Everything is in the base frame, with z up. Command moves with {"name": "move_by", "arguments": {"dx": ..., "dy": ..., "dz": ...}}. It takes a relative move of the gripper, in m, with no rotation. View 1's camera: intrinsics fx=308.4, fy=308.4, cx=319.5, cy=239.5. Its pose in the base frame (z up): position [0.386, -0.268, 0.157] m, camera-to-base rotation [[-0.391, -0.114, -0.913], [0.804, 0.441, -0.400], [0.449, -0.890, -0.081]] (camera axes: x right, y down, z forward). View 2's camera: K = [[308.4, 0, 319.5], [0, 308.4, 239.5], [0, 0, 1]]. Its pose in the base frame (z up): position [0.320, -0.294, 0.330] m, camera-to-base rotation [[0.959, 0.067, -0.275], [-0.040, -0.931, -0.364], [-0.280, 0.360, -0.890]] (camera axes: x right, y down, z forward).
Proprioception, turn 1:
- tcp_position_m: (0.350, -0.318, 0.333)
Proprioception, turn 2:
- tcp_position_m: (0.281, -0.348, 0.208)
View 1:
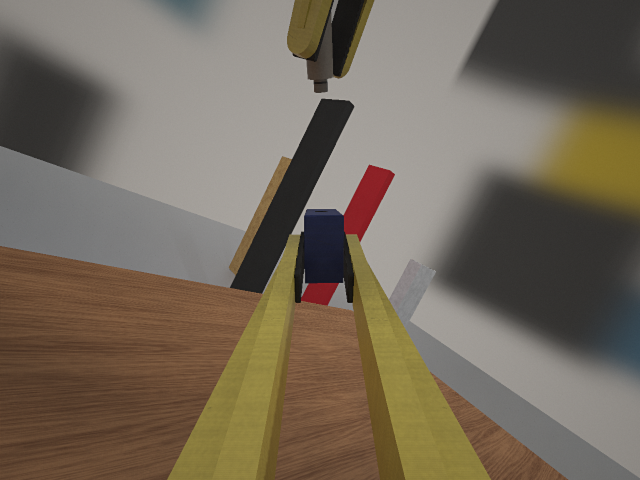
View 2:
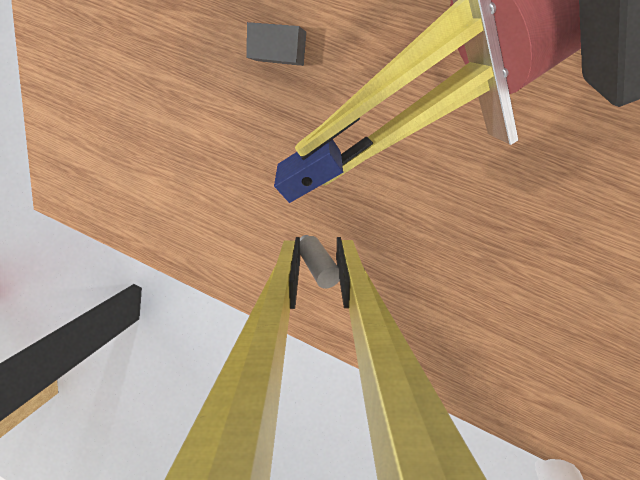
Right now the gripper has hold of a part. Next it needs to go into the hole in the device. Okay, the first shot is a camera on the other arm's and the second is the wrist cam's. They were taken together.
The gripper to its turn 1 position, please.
{"name": "move_by", "arguments": {"dx": 0.069, "dy": 0.030, "dz": 0.125}}
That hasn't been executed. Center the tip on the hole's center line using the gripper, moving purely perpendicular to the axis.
{"name": "move_by", "arguments": {"dx": 0.000, "dy": 0.000, "dz": 0.000}}
